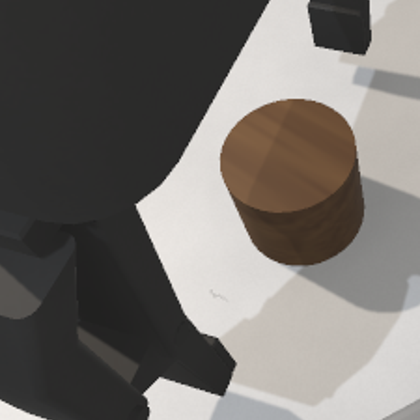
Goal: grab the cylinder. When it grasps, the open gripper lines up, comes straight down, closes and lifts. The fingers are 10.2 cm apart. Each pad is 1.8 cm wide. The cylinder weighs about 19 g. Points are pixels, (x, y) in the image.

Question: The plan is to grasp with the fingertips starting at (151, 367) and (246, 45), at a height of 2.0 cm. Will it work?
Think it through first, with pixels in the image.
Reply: Way in: clear.
The fingers overlap it by 1.2 cm from their tips.
They meet a corner or a slope.
That's too steep for friction to hold.
Answer: No
